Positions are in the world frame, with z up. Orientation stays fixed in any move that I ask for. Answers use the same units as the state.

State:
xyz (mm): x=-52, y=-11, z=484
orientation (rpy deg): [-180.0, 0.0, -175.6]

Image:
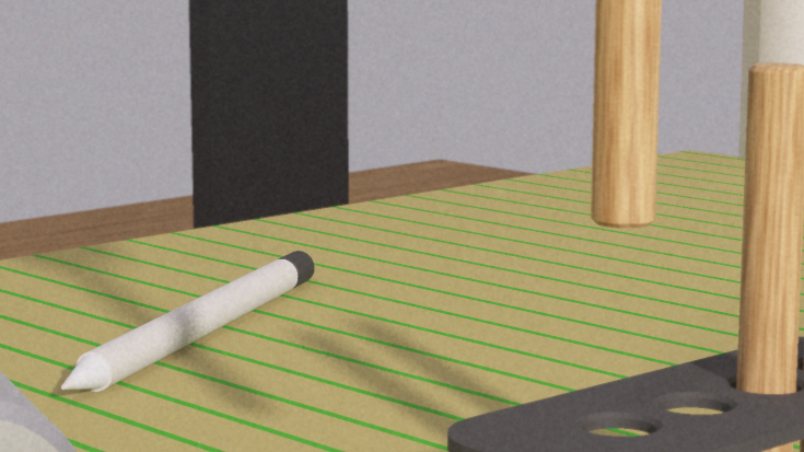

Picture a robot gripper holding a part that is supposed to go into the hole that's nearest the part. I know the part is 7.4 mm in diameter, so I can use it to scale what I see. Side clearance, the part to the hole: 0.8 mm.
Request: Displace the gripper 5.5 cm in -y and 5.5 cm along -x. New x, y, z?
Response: x=-107, y=-66, z=484

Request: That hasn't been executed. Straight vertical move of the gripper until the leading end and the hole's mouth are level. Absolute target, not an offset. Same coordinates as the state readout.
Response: x=-52, y=-11, z=460
